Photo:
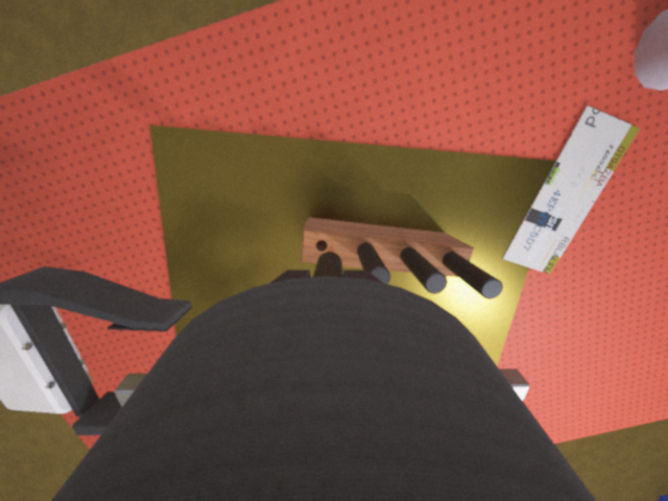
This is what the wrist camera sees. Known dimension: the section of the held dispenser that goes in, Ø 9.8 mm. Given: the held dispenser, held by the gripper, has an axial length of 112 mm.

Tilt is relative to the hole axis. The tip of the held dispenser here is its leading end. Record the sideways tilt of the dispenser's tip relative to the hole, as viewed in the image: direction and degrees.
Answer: Right, 2°
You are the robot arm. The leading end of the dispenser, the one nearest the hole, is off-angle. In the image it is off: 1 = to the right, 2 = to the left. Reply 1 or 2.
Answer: 1
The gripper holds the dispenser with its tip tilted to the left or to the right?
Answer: The tip is tilted to the right.
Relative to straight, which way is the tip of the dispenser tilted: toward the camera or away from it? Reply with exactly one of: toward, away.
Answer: away
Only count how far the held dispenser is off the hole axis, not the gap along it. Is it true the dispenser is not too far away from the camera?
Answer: Yes
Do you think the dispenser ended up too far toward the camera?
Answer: Yes
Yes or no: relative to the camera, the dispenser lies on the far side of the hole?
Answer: No
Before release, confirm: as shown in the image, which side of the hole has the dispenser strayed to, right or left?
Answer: Right
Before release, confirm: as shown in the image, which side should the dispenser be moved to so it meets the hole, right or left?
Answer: Left
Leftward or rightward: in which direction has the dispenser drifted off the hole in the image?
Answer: Rightward
